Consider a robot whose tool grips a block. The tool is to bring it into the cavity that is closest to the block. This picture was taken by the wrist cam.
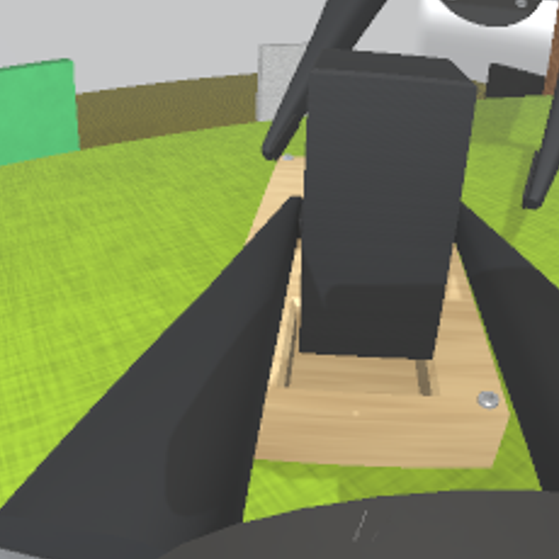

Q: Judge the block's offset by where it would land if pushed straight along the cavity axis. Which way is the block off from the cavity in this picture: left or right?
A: right
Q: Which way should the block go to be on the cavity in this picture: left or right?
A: left
